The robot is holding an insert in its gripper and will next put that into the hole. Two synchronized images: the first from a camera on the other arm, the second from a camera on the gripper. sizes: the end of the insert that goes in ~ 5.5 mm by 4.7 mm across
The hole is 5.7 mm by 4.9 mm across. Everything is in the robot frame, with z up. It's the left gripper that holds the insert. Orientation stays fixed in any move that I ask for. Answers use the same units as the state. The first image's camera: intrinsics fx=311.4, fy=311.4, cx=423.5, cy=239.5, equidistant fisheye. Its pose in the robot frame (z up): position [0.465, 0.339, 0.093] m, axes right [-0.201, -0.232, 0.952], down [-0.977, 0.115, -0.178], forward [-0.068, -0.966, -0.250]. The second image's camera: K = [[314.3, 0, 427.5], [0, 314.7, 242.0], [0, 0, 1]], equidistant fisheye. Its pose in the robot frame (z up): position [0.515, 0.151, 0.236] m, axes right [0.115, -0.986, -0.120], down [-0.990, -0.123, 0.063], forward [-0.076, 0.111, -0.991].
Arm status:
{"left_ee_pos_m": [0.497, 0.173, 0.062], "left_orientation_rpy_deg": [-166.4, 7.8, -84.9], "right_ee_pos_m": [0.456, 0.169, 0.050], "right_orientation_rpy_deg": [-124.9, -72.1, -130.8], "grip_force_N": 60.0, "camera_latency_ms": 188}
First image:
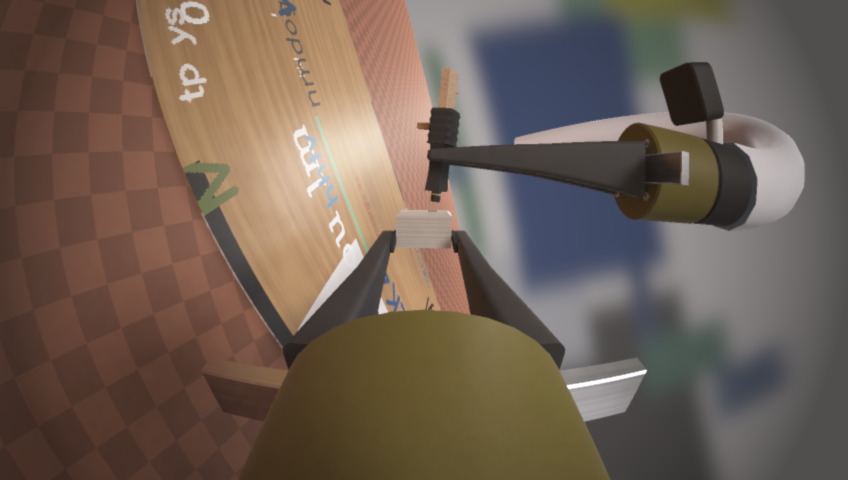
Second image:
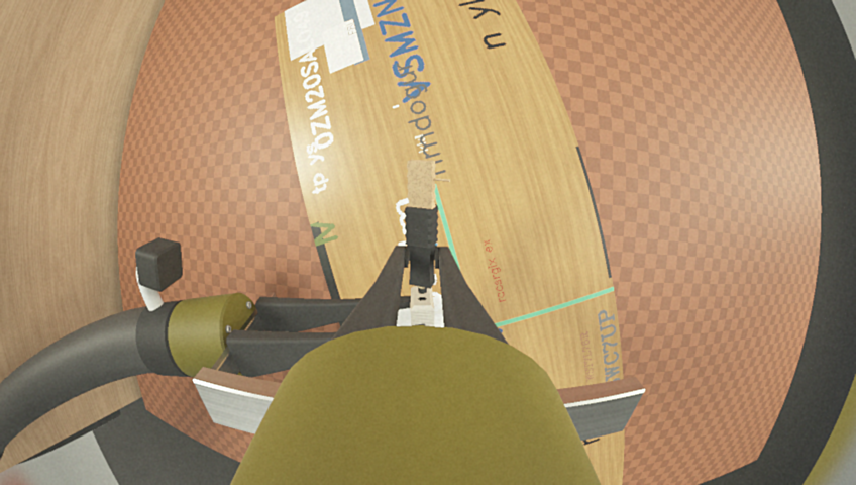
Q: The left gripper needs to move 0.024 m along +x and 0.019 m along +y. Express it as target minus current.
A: [0.024, 0.019, 0.000]
